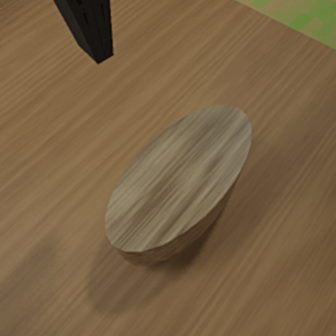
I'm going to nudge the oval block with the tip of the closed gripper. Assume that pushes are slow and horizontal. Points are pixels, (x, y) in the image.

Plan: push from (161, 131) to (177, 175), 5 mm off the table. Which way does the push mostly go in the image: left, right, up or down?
down

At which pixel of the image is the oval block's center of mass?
(182, 184)

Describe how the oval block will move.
It slides along with almost no turn.
